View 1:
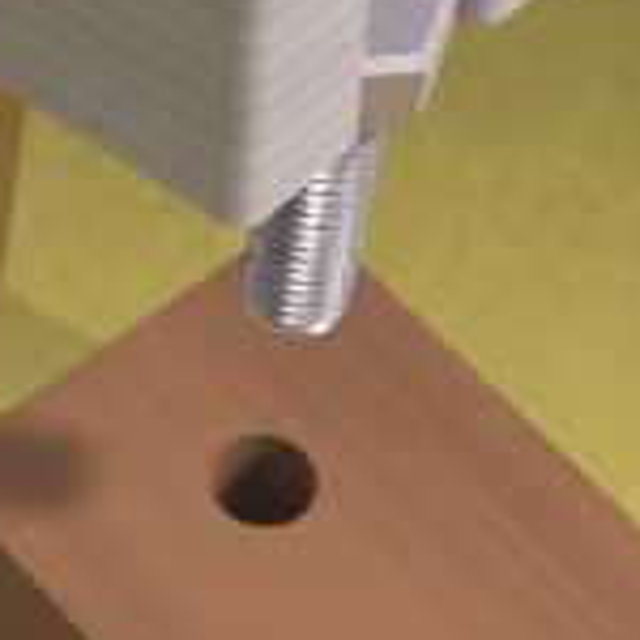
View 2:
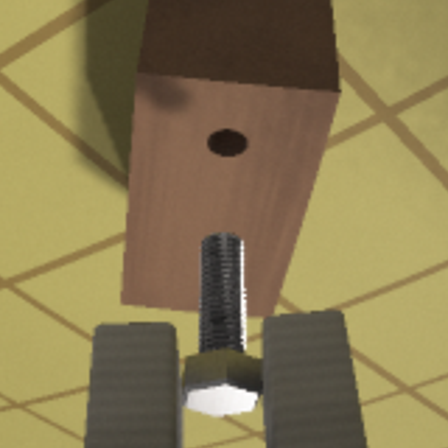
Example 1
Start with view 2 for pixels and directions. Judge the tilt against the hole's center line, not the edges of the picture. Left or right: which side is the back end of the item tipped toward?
Right
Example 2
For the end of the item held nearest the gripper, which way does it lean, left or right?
right
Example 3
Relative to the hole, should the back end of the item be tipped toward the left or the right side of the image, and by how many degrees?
Toward the left side, 3 degrees
